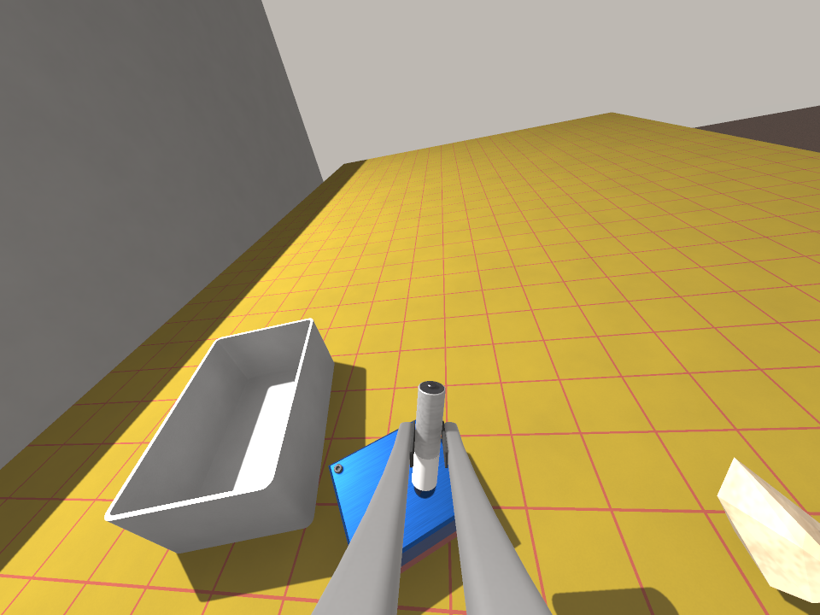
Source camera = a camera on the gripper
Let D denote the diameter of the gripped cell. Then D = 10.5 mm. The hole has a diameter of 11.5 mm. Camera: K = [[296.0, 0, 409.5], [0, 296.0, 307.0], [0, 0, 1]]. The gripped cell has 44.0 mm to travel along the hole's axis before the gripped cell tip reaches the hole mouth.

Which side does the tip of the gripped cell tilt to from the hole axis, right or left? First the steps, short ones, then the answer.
Tip at (424, 481)
30 mm back along its center line: (429, 418)
If it were straight, that would be at (415, 453)
The difference has a component of 13.6 px right
At about 2.67 px/mm, that's 13.6 / 2.67 = 5.1 mm
Its tail end leans asin(5.1 / 30) = 10° that way, so its tip points left
Answer: Left

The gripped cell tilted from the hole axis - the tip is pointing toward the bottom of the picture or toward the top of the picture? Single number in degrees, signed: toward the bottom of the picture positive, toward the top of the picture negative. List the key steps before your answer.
Tip at (424, 481)
30 mm back along its center line: (429, 418)
If it were straight, that would be at (415, 453)
The difference has a component of 38.6 px toward the top of the picture
At about 2.68 px/mm, that's 38.6 / 2.68 = 14.4 mm
Its tail end leans asin(14.4 / 30) = 29° that way, so its tip points toward the bottom of the picture
Answer: 29

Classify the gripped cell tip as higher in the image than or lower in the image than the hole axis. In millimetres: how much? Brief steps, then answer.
Tip at (424, 481), hole at (424, 485)
Gap along the axis ≈ 44.0 mm
Pushed straight in, it lands at (432, 508)
Its miss has a component of 23.0 px toward the bottom of the picture
Scale that way ≈ 2.15 px/mm
Offset = 23.0 / 2.15 = 10.7 mm
Answer: Lower, 10.7 mm
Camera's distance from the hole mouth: 19.0 cm
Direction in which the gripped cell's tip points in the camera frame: [-0.05, 0.97, 0.25]
